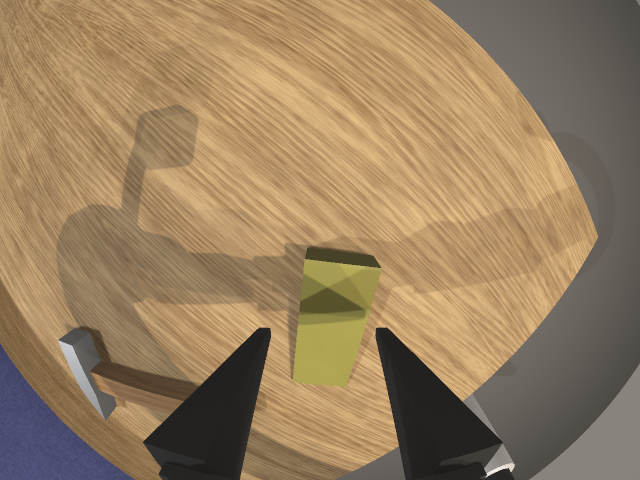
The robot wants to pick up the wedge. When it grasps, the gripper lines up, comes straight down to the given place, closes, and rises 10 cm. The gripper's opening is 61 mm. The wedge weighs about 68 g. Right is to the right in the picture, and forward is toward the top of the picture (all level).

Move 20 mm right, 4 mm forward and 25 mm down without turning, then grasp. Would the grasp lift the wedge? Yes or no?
No

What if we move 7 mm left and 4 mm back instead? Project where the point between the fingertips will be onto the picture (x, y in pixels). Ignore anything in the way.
(311, 337)

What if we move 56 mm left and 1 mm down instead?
(230, 327)
